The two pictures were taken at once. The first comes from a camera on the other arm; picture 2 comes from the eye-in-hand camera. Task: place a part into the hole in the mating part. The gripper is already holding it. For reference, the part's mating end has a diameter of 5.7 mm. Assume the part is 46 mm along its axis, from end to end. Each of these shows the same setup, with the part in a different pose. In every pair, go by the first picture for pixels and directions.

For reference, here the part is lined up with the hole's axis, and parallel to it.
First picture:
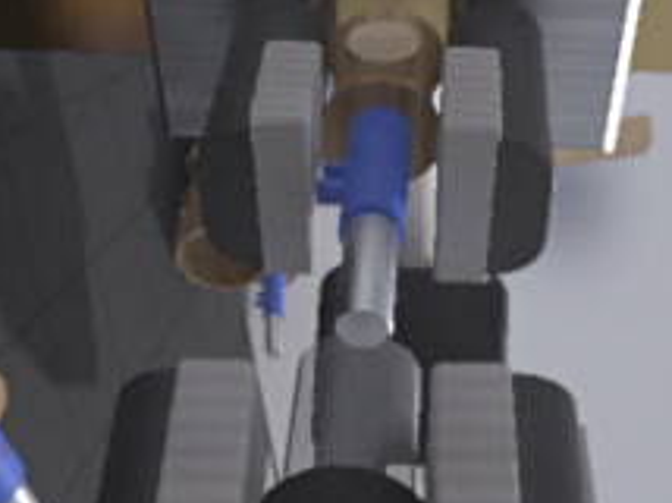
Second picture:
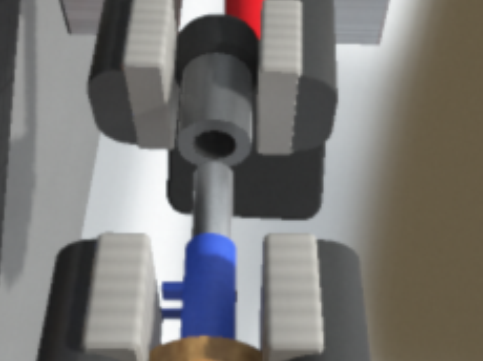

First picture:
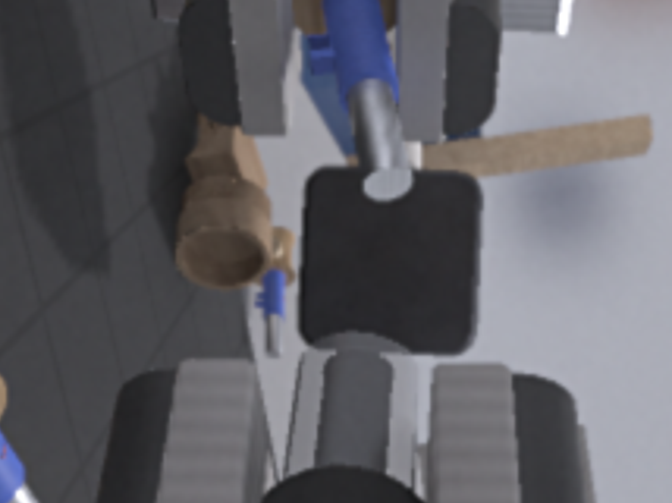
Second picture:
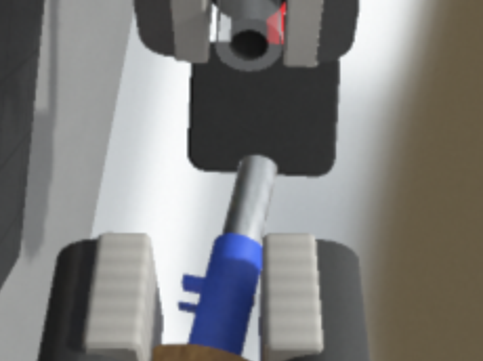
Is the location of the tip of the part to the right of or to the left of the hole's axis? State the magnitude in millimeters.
right, 1.3 mm
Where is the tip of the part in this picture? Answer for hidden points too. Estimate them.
[387, 184]
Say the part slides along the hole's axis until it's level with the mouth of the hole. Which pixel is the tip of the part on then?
[373, 370]
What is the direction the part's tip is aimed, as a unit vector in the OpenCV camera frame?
[0.16, 0.79, -0.60]
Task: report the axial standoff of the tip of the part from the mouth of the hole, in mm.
26.9 mm

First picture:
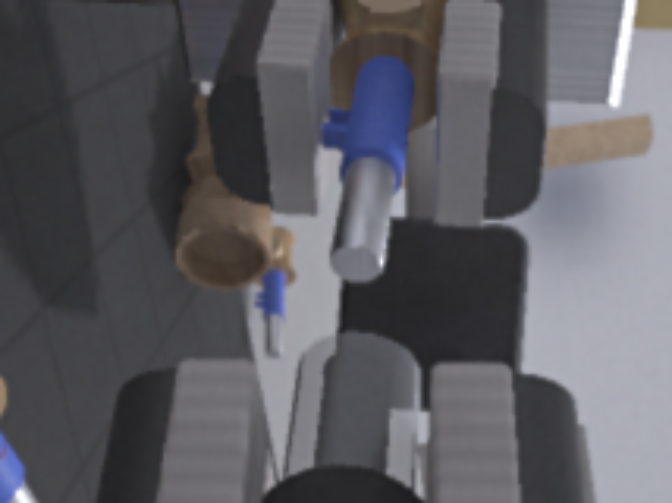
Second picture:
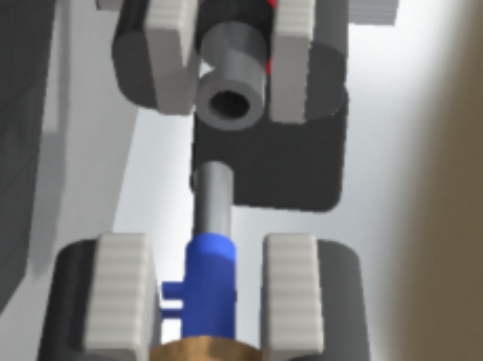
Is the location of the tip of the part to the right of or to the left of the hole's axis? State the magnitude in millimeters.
left, 1.3 mm
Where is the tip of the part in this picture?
[355, 264]
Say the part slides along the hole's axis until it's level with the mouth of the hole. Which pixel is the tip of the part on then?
[344, 373]
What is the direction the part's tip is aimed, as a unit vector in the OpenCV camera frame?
[-0.10, 0.70, -0.70]
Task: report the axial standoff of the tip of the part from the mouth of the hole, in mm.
14.6 mm
